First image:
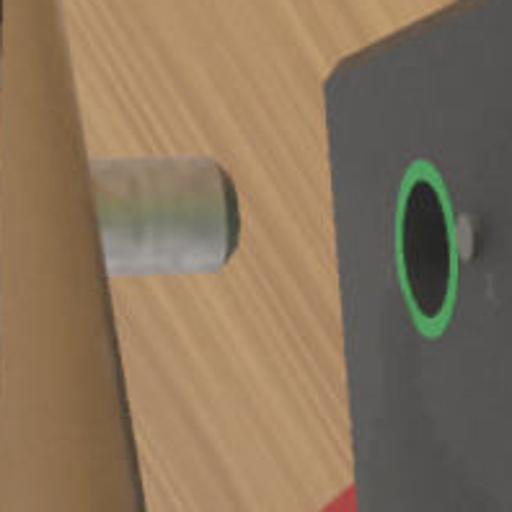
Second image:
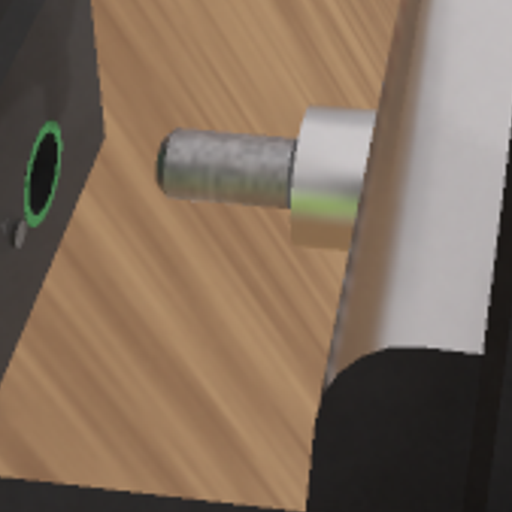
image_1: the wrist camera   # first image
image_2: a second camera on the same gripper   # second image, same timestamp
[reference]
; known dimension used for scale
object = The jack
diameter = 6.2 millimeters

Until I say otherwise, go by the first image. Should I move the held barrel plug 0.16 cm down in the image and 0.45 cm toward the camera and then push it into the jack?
Yes. It's already straight, so go ahead.
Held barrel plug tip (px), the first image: [228, 212]
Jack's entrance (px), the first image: [426, 248]
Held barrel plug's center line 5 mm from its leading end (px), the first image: [122, 216]
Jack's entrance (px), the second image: [42, 173]
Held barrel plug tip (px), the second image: [162, 162]
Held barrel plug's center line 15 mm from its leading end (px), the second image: [354, 179]
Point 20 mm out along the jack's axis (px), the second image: [309, 205]
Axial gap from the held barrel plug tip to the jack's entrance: 0.77 cm
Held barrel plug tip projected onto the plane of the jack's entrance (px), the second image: [64, 149]
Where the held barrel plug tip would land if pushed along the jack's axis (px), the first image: [391, 212]

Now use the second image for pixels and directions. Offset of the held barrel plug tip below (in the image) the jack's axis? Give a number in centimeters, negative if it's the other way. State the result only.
-0.19

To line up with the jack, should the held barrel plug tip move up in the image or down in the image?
Down
